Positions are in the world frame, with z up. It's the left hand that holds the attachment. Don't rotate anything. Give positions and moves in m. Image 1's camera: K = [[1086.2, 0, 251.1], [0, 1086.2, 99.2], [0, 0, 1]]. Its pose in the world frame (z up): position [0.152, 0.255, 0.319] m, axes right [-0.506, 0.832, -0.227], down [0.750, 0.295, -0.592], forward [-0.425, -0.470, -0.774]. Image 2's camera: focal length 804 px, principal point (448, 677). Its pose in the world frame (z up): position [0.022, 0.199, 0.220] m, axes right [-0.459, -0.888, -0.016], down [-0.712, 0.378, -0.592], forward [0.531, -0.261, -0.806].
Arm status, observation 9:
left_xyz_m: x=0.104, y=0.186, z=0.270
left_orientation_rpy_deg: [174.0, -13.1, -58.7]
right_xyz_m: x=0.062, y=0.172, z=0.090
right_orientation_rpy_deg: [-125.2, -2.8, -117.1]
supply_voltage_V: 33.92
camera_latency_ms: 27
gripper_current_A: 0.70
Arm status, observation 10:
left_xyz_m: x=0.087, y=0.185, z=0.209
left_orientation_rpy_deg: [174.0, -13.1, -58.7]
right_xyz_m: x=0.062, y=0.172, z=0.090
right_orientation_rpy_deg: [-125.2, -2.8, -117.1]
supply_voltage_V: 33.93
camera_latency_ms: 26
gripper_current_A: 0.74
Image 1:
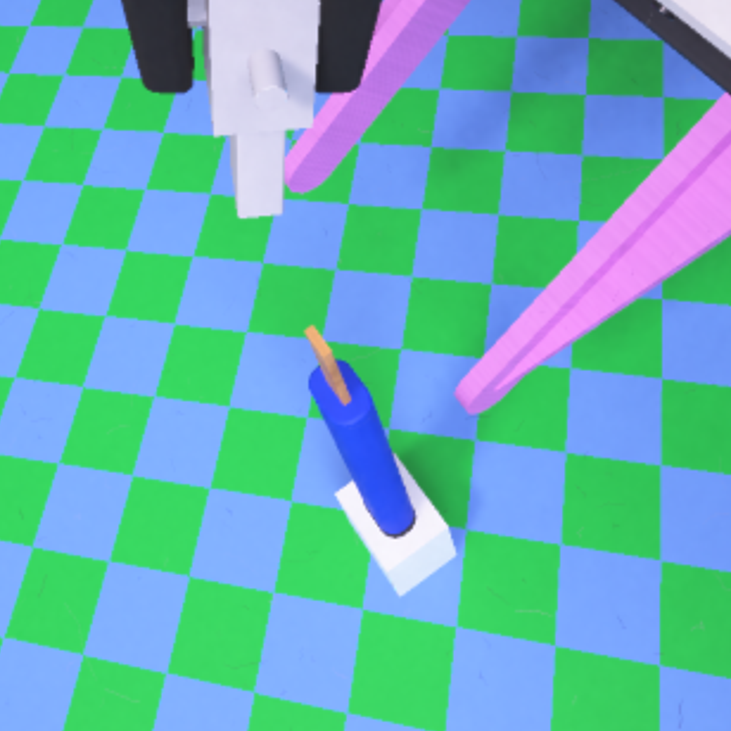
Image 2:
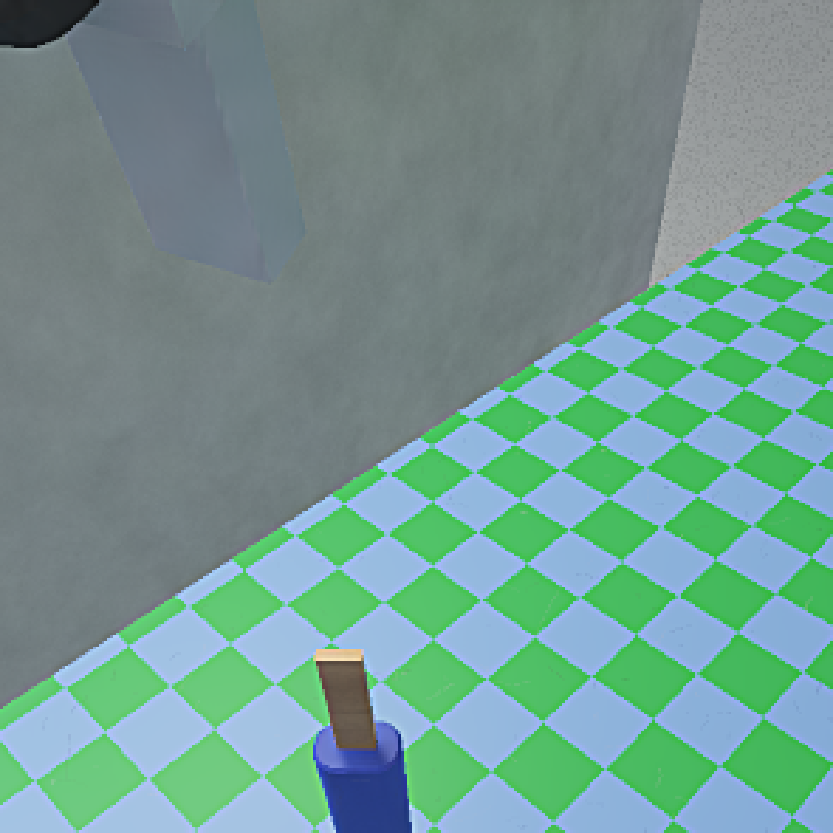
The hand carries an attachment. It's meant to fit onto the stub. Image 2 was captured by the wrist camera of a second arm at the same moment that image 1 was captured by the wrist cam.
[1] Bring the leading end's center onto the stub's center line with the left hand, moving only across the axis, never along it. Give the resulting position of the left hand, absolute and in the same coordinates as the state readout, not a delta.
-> x=0.086, y=0.183, z=0.209
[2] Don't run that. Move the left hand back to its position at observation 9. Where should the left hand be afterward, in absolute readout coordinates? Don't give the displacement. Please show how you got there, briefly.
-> Now at x=0.087, y=0.185, z=0.209
Move by x=0.017, y=0.001, z=0.061
x: 0.087 + 0.017 = 0.104
y: 0.185 + 0.001 = 0.186
z: 0.209 + 0.061 = 0.270
So: x=0.104, y=0.186, z=0.270
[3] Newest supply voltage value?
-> 33.93 V
